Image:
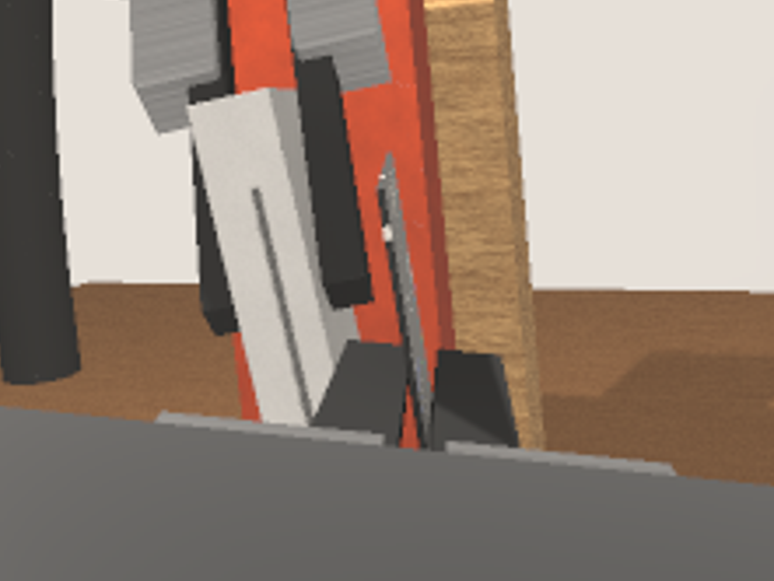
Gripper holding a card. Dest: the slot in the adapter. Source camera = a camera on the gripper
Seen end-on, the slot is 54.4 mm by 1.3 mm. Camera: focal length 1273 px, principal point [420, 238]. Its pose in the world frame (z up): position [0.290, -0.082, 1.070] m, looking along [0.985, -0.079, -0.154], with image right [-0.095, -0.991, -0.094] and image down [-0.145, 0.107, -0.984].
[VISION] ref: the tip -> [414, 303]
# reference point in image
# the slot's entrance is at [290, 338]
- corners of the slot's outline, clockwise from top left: [252, 195], [259, 194], [327, 477], [320, 479]
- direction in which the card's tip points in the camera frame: [-0.01, -0.11, 0.99]
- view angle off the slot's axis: 12.6 degrees

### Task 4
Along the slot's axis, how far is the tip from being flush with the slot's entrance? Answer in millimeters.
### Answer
Hard to tell from nearly end-on: probably 0 to 21 mm. A look from the side would settle it.
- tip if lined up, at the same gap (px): [290, 338]
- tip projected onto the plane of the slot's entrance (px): [414, 302]

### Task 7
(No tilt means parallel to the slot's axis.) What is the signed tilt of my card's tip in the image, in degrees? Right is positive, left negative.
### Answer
-1.5°

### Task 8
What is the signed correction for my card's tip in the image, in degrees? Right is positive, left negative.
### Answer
1.5°

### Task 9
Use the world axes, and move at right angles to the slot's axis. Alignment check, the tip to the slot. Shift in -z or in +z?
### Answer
-z

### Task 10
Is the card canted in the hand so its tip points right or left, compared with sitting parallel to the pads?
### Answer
left

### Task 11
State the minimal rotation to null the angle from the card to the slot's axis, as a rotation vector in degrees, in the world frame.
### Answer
[0, 1, -1]

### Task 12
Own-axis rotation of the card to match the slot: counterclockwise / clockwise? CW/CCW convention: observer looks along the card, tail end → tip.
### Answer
counterclockwise

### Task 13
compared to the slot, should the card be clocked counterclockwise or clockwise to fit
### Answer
counterclockwise

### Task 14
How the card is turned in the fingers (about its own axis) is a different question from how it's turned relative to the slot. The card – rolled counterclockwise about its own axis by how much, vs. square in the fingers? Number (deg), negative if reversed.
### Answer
14.9

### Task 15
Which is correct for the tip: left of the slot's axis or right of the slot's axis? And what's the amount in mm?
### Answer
22.1 mm right

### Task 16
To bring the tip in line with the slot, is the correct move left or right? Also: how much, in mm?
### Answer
22.1 mm left

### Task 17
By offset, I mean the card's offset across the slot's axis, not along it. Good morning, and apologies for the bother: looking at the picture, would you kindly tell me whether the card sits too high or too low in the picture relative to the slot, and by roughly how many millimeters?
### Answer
Too high, by 6.5 mm

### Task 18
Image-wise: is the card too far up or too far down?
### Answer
Too far up

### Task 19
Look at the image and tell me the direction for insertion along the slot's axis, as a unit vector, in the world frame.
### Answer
[0.99, -0.11, -0.05]
